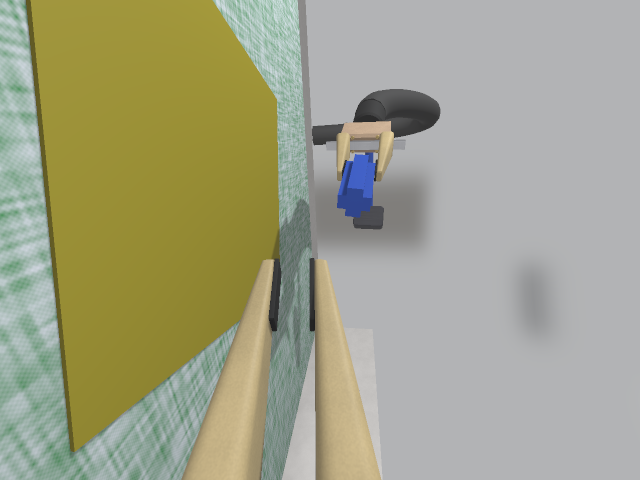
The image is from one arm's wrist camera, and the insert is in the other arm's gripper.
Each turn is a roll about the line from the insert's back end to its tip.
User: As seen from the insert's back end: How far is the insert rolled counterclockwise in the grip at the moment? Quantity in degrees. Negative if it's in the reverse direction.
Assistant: +5
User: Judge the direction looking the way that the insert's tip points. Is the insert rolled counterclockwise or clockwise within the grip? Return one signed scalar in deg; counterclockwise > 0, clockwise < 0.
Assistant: +5
